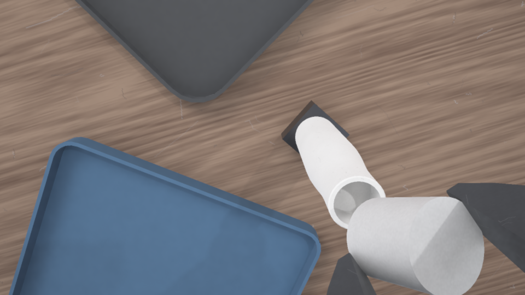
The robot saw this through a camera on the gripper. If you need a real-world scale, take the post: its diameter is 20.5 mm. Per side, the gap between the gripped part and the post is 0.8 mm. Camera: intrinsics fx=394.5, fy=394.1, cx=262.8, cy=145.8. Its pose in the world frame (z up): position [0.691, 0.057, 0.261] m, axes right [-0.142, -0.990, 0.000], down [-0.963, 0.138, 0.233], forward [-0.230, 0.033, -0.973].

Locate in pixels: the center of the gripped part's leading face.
(380, 237)

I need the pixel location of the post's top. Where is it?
(357, 204)

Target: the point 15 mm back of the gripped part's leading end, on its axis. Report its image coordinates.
(414, 242)

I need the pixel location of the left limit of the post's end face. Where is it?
(329, 204)

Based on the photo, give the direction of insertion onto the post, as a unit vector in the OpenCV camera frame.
[0.00, -0.23, 0.97]

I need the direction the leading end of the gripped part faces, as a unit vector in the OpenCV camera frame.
[-0.36, 0.13, 0.92]

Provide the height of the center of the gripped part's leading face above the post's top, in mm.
17.7 mm

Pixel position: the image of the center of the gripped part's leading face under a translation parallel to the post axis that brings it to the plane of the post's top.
(365, 214)

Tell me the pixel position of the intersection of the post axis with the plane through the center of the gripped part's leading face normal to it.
(370, 225)

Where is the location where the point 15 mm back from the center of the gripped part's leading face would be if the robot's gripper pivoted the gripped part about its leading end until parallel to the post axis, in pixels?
(395, 262)

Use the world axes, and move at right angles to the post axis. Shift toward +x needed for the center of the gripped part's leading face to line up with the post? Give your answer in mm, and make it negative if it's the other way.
4.4

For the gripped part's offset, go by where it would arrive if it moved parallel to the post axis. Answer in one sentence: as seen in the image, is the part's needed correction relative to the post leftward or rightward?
Its needed correction is leftward.

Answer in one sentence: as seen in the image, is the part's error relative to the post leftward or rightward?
Its error is rightward.

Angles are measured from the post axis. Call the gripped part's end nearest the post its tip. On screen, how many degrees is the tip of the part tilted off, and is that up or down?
20°, down

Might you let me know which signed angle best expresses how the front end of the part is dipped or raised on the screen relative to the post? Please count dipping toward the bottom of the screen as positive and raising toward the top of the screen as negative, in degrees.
+20°

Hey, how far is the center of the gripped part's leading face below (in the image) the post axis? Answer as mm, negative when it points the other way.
4.0

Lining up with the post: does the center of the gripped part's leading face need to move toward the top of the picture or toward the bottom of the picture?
Up

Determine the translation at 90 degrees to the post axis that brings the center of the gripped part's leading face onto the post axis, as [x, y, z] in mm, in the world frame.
[4.4, 2.6, 0.0]

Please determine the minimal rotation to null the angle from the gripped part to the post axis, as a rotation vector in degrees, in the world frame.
[-24, -17, 0]

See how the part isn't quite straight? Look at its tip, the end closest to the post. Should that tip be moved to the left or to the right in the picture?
Right

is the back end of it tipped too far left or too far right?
right

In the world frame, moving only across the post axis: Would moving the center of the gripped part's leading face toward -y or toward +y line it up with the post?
+y

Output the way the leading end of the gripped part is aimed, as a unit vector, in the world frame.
[-0.29, 0.41, -0.87]
